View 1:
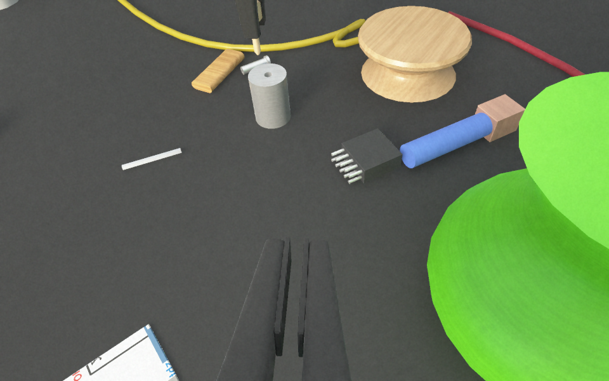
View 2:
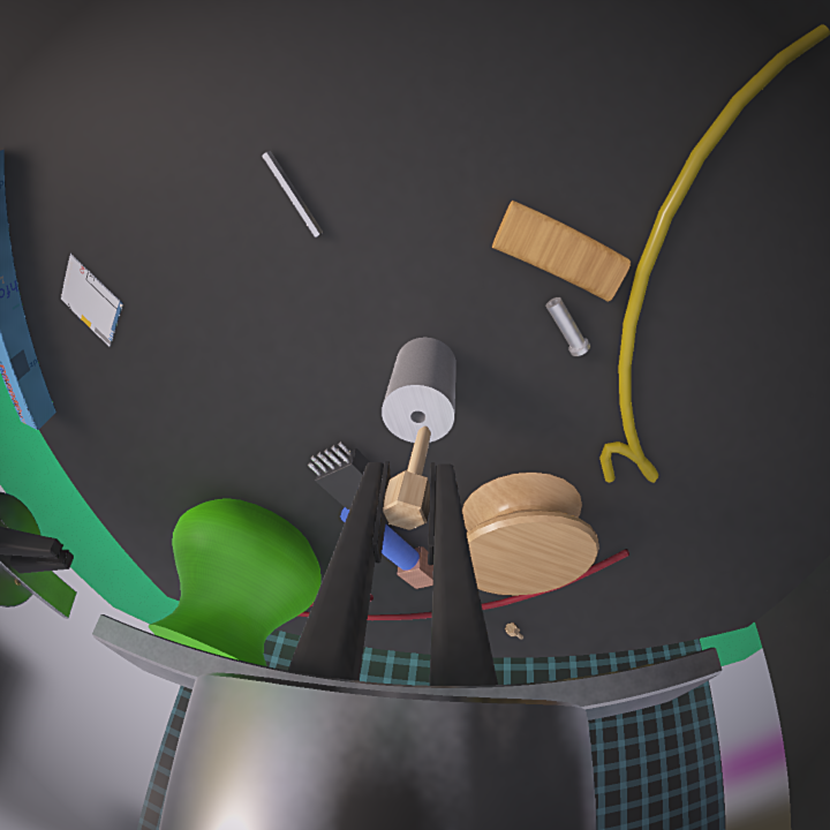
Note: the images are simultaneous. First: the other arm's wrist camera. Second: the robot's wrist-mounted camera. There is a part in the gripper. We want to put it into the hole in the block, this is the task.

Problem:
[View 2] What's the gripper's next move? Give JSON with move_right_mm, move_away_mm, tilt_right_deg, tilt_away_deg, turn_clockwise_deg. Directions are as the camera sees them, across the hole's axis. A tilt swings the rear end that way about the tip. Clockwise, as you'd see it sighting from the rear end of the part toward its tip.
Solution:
{"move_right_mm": -2.9, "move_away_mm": 5.9, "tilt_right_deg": 4, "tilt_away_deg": -1, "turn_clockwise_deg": 0}
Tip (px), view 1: (258, 54)
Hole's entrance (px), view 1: (268, 74)
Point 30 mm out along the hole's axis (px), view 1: (262, 30)
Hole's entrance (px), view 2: (418, 417)
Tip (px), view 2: (425, 427)
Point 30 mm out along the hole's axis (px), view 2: (407, 482)
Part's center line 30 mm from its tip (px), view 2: (406, 504)
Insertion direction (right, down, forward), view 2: [0.11, -0.61, 0.79]
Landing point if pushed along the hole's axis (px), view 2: (428, 404)
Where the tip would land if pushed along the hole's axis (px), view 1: (260, 71)
